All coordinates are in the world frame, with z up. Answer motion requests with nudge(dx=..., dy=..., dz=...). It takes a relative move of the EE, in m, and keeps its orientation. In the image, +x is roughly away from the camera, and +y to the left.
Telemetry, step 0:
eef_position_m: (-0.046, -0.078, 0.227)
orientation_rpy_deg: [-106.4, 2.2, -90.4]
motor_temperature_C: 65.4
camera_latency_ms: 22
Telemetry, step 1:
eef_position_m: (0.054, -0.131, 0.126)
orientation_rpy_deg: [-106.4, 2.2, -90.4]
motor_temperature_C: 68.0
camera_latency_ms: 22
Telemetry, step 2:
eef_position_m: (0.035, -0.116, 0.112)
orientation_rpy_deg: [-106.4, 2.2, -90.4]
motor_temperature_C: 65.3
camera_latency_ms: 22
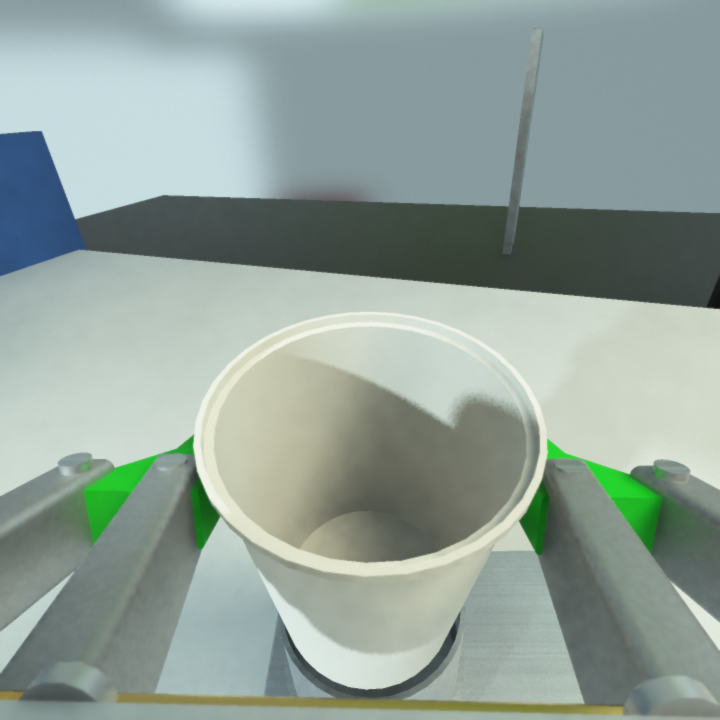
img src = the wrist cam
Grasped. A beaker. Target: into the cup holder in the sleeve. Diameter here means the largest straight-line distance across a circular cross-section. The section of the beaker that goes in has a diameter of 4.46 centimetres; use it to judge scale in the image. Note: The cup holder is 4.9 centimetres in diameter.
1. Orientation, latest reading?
[-106.4, 2.2, -90.4]
